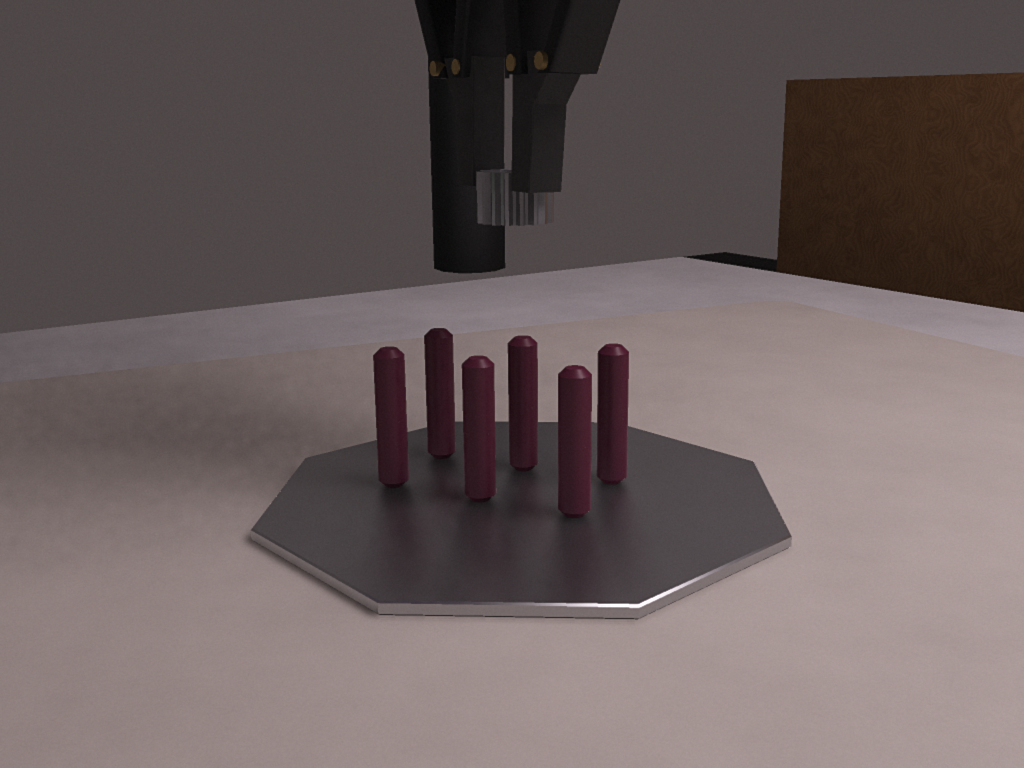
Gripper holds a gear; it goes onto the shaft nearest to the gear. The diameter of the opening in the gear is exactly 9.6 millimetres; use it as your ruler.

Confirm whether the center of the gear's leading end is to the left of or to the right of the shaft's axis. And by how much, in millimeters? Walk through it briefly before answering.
Bottom at [515, 221], shaft at [522, 337]
Gap along the axis ≈ 35.3 mm
Pushed straight on, it lands at [516, 335]
Its miss has a component of 5.8 px left
Scale that way ≈ 3.21 px/mm
Offset = 5.8 / 3.21 = 1.8 mm
So: left, 1.8 mm
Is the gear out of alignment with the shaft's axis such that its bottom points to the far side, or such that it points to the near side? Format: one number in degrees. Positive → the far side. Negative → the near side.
0
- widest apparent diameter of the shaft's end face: 17 px
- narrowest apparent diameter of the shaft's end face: 4 px
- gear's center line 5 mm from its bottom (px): [515, 205]
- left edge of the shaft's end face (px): [514, 337]
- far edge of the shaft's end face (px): [522, 335]
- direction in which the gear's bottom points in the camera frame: [0.01, 0.97, 0.25]
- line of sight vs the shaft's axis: 78°
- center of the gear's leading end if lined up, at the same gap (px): [521, 222]
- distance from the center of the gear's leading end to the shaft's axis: 3.3 mm
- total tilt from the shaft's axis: 0°
